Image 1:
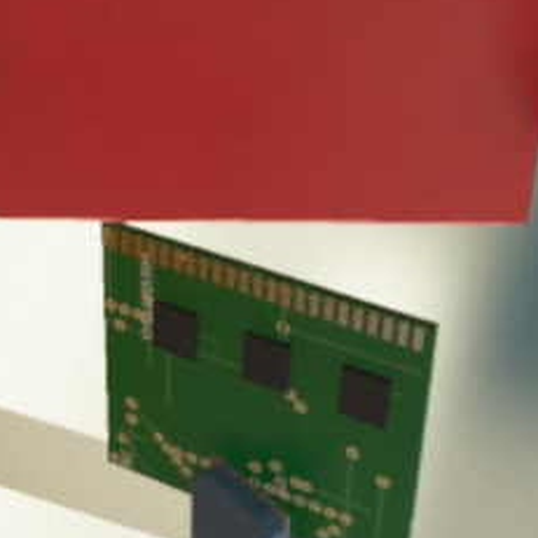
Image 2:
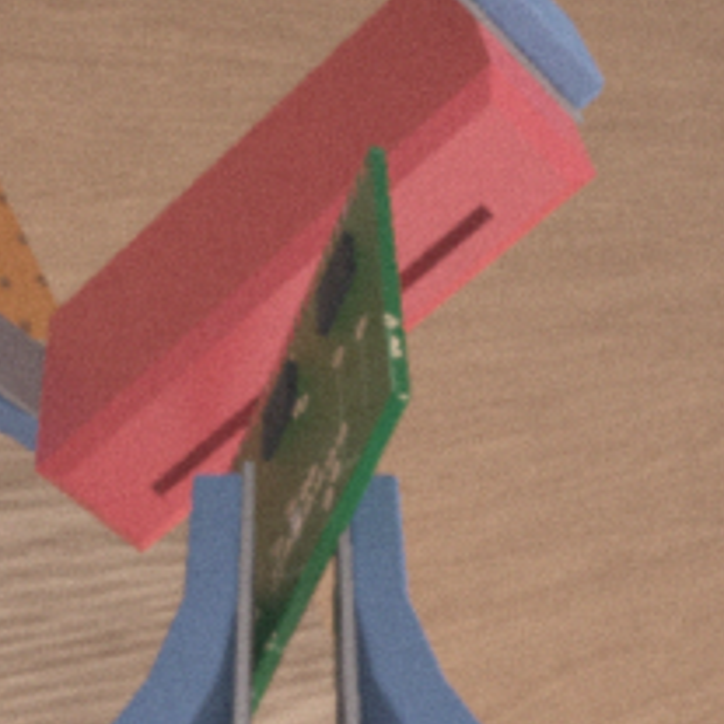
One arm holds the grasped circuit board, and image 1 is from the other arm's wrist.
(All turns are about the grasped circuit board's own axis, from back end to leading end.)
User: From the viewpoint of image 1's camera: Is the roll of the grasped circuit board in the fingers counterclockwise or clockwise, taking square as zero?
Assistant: Counterclockwise

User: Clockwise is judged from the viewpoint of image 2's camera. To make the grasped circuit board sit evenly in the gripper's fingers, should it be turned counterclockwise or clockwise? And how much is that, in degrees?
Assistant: Counterclockwise, 20.8°

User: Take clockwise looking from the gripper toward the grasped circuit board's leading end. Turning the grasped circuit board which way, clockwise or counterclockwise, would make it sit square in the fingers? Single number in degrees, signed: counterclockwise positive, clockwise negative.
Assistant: 20.8
